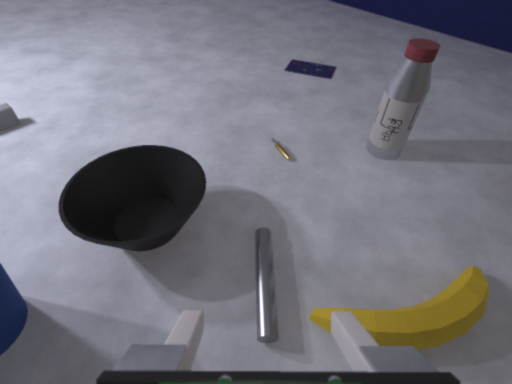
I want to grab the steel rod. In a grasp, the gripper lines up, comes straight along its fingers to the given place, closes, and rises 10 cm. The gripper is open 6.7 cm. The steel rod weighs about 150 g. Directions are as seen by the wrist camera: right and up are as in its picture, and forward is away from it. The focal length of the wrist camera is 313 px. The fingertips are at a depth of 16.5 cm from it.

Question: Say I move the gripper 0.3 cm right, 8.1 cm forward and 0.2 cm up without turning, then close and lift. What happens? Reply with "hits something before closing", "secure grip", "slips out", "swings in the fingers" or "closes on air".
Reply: closes on air

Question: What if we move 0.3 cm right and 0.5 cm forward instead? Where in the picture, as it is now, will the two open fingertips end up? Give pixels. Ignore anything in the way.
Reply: (210, 318) and (334, 319)

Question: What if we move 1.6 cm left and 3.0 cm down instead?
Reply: (174, 379) and (301, 380)

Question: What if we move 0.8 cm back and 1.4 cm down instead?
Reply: (202, 355) and (335, 356)

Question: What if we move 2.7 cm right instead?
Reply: (254, 321) and (381, 322)
